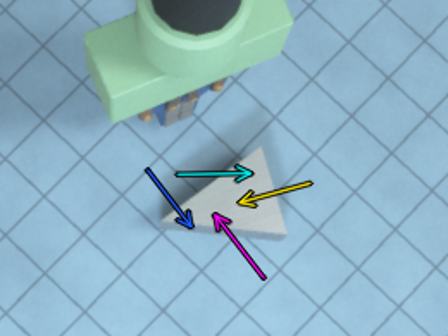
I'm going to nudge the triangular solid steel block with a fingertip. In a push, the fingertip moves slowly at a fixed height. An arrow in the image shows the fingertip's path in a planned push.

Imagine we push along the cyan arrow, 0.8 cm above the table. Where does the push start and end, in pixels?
From (177, 174) to (250, 173)

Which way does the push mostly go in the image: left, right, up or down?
right

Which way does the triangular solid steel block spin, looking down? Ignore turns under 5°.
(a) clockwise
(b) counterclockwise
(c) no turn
a
